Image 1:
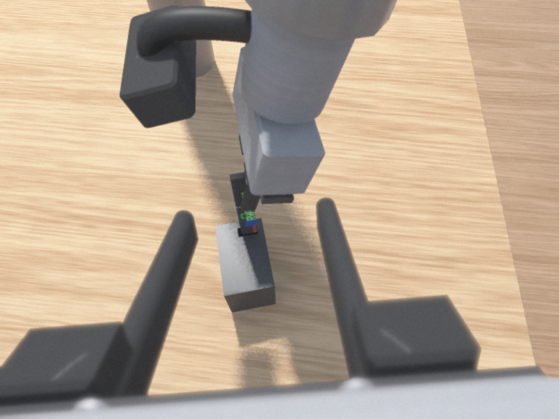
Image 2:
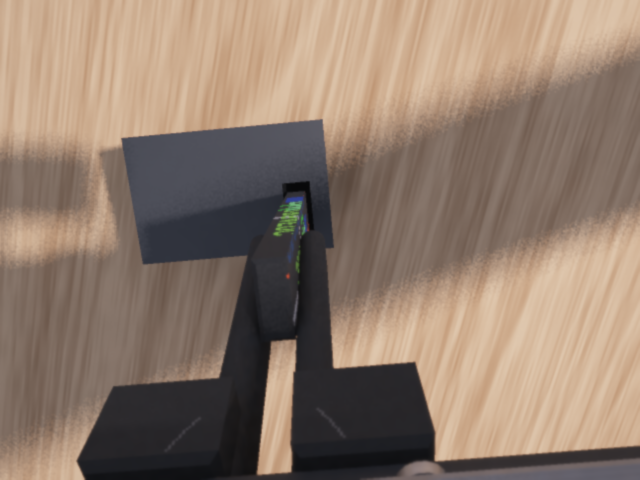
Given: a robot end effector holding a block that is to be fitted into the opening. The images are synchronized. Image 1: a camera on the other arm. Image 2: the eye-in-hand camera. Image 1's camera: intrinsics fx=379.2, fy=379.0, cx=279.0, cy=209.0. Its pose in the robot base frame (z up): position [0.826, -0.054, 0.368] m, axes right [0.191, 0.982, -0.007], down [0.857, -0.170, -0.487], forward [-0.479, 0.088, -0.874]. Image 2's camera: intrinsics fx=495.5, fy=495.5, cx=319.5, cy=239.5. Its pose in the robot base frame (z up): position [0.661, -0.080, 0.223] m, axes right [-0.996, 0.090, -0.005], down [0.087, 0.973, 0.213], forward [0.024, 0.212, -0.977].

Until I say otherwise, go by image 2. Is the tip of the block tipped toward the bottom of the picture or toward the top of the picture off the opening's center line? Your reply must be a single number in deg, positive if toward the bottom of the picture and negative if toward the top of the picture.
0

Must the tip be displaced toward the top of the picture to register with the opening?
Yes

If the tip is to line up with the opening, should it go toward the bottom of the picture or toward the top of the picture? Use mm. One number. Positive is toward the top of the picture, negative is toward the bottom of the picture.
1.4

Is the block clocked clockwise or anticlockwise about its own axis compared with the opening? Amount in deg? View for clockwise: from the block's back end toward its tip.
0°

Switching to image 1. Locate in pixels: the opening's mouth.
[247, 231]

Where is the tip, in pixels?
[249, 230]

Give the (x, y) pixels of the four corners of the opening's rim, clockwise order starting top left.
[237, 228], [256, 224], [258, 233], [238, 237]

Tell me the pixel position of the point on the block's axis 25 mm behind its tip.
[247, 217]

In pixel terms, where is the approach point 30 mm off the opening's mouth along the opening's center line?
[244, 215]

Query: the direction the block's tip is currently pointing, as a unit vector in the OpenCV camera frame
[0.00, 0.49, 0.87]

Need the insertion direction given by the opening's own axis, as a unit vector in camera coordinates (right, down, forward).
[0.01, 0.49, 0.87]

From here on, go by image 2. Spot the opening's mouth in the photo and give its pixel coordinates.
[298, 208]

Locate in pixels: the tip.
[298, 212]

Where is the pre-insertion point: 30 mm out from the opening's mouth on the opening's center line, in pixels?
[293, 225]

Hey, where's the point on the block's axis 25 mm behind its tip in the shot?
[294, 226]

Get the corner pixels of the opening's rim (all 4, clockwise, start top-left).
[281, 183], [309, 180], [314, 233], [287, 235]

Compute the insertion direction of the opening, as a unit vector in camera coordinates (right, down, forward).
[0.00, -0.21, 0.98]

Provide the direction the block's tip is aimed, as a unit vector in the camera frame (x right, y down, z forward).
[0.00, -0.22, 0.98]

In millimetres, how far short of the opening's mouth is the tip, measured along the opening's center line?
0.2 mm

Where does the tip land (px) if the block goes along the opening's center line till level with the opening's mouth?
[298, 212]

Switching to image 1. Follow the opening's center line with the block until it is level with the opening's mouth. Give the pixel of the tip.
[249, 230]
